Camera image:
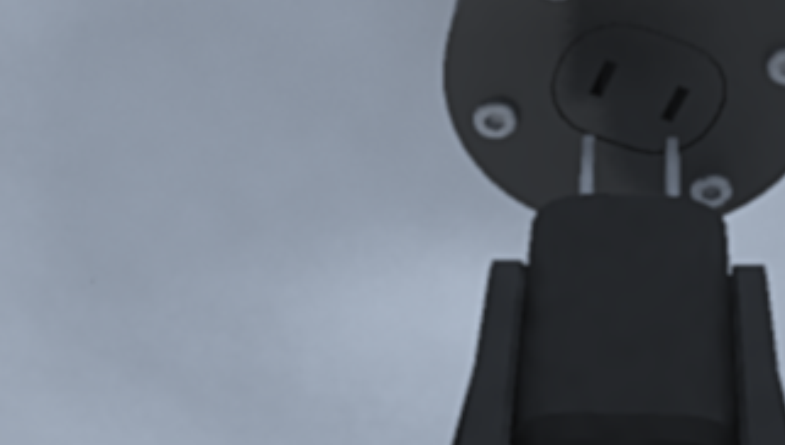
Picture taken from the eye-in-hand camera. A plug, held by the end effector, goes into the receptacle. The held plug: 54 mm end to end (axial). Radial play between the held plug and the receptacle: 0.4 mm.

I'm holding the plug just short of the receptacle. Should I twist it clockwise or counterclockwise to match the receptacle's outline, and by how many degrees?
Clockwise, 23 degrees.

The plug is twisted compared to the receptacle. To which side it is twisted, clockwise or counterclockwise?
Counterclockwise

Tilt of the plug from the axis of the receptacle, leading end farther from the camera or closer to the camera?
Closer

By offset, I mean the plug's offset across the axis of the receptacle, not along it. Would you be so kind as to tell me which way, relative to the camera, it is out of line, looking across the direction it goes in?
Away from the camera

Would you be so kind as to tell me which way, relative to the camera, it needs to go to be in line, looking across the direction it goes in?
Toward the camera

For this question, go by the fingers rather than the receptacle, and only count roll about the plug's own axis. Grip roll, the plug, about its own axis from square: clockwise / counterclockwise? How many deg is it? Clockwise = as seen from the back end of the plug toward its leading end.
0 deg
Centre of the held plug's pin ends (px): [630, 150]
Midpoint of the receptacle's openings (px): [639, 91]
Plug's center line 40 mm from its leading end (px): [626, 368]
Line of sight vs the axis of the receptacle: 34 deg
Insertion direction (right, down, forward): [-0.03, -0.67, 0.74]
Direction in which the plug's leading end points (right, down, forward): [0.02, -0.76, 0.65]
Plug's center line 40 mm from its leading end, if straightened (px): [640, 343]
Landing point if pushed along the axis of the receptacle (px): [628, 109]
